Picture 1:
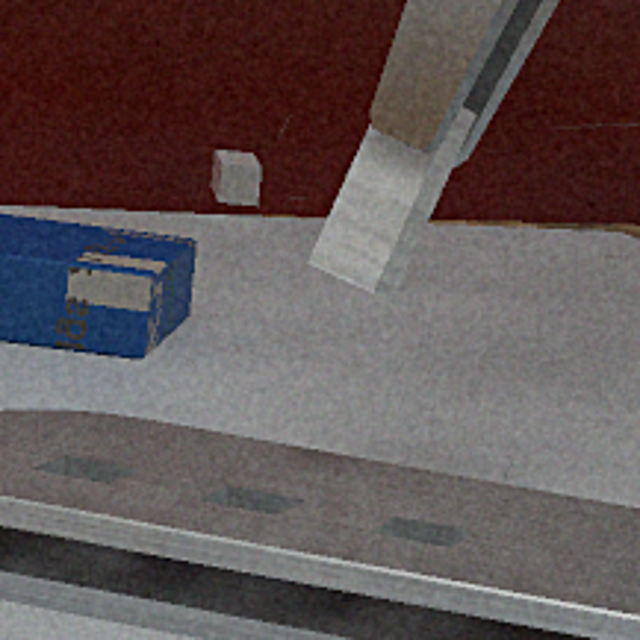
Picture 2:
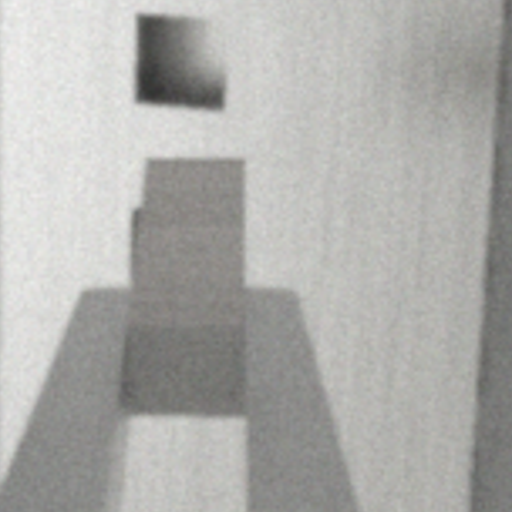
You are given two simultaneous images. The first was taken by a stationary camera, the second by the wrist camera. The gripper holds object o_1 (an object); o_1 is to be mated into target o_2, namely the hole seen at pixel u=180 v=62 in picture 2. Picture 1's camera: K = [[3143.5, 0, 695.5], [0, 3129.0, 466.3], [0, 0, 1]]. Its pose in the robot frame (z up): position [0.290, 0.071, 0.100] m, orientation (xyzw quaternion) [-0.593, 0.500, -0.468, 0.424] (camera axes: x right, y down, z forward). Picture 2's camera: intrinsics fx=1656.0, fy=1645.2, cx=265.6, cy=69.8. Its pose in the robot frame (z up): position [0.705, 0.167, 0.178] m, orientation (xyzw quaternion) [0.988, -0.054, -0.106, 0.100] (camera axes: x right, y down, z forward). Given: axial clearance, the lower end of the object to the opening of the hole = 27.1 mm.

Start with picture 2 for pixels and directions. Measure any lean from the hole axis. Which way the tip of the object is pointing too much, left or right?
It points too much to the left.

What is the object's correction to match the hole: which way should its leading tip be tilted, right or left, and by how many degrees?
Right, 11.6 degrees

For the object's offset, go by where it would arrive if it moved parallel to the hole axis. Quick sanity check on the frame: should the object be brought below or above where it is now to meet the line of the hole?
Above

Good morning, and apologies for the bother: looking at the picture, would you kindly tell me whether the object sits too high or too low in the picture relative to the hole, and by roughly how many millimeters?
Too low, by 6.7 mm

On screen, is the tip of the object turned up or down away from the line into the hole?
up

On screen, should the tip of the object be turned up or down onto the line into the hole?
down

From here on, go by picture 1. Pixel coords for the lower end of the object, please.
(350, 281)

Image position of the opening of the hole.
(252, 500)

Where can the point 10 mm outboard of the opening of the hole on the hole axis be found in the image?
(261, 419)

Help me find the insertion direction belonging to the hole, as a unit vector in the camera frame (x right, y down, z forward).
[-0.13, 0.97, 0.20]

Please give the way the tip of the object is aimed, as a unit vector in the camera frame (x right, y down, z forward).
[-0.42, 0.91, 0.04]

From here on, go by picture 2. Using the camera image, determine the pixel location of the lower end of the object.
(196, 199)

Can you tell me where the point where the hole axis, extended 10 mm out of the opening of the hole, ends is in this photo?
(155, 82)

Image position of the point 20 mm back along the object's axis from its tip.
(189, 333)

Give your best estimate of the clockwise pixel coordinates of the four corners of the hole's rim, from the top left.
(134, 11), (229, 18), (225, 112), (132, 104)

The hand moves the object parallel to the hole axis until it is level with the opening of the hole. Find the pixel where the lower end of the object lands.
(257, 127)

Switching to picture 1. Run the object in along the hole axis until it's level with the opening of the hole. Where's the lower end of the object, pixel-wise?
(326, 496)

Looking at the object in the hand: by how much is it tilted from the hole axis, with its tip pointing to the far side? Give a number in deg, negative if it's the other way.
-7.0

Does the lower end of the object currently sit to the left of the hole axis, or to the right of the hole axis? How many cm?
right, 0.88 cm

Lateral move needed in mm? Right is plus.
-8.8 mm

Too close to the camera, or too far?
Too far.

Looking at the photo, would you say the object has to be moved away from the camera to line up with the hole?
No
